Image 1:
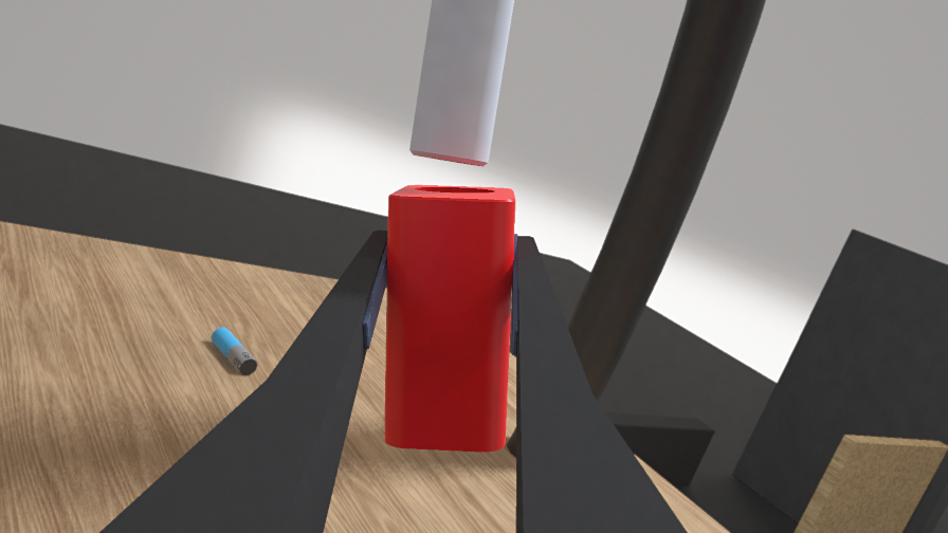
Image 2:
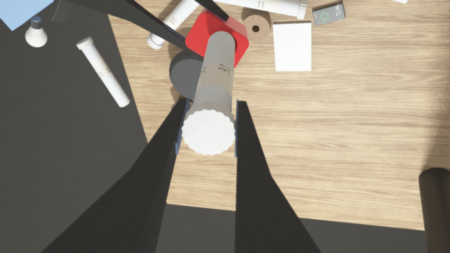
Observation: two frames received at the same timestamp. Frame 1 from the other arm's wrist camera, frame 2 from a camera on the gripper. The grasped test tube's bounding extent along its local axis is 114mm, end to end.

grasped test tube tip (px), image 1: (448, 160)
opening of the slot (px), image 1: (454, 189)
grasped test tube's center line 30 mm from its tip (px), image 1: (468, 30)
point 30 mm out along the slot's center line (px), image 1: (458, 60)
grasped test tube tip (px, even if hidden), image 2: (221, 44)
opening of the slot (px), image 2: (223, 45)
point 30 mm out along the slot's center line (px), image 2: (222, 55)
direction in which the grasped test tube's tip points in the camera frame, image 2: [0.04, -0.52, 0.85]
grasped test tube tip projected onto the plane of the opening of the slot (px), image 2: (221, 42)
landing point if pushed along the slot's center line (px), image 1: (447, 190)

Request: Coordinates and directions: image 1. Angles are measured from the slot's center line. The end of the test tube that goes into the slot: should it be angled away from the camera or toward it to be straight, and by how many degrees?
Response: Away from the camera, 3°

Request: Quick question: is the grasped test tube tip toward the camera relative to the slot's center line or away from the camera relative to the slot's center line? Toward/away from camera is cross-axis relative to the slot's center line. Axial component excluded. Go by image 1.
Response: toward

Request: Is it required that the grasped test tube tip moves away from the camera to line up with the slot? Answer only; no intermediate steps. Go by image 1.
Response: yes

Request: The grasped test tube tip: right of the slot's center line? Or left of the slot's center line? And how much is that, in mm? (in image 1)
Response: left, 1.8 mm

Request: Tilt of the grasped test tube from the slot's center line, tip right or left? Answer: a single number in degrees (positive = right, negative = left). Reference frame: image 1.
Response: -7

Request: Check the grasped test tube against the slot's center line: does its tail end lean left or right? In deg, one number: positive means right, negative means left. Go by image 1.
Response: +7

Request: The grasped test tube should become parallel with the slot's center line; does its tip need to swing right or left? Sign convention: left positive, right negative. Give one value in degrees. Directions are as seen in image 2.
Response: +1
